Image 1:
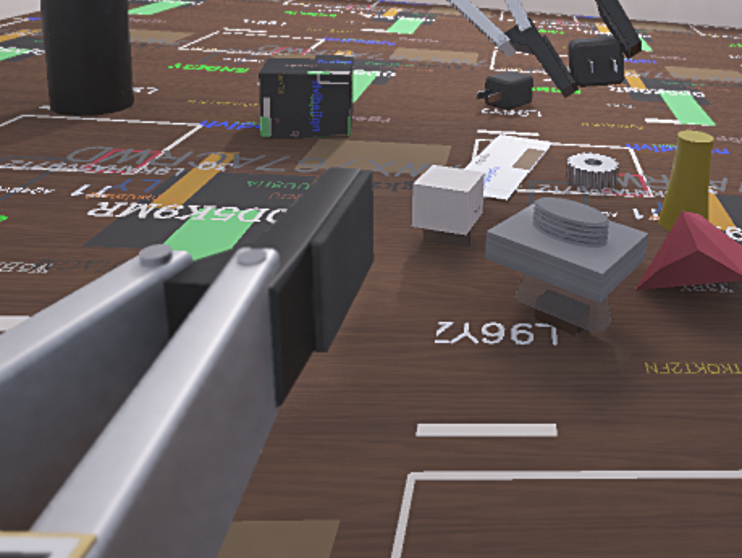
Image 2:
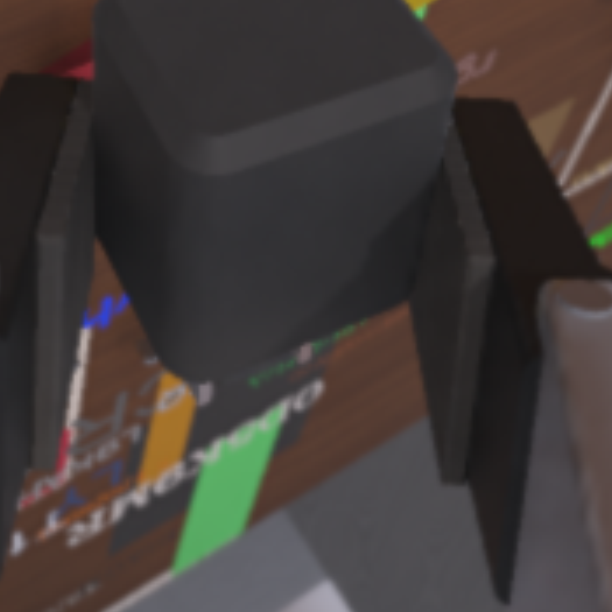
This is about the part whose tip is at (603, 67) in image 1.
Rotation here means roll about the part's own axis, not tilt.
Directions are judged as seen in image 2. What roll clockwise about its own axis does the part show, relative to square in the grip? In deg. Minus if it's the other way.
-27.8

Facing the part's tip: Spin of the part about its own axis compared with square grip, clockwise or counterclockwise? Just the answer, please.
clockwise

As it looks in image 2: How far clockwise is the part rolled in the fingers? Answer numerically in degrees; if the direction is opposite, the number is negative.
-27.8

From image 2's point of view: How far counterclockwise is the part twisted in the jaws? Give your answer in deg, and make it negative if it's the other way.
27.8
